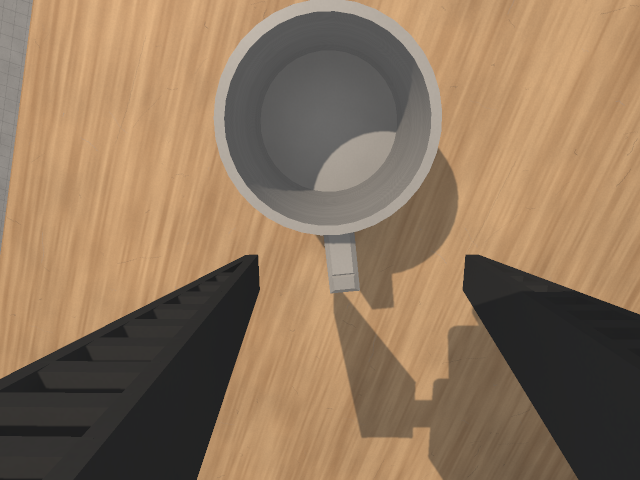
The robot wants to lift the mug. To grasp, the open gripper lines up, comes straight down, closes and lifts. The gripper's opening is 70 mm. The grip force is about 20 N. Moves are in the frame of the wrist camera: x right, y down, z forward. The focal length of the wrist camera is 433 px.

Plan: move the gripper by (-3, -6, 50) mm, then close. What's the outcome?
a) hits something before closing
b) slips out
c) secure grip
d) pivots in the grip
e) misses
c
